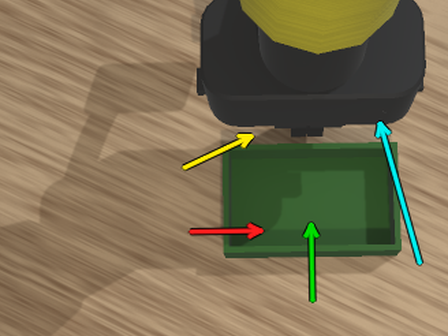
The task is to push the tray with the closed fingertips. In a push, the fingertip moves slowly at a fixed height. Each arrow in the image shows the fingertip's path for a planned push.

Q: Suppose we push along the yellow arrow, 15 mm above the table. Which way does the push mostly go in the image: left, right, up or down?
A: right

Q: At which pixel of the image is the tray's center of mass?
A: (310, 202)

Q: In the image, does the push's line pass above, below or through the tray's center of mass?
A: Above it

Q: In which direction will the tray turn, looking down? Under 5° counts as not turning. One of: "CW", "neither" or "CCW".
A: CW
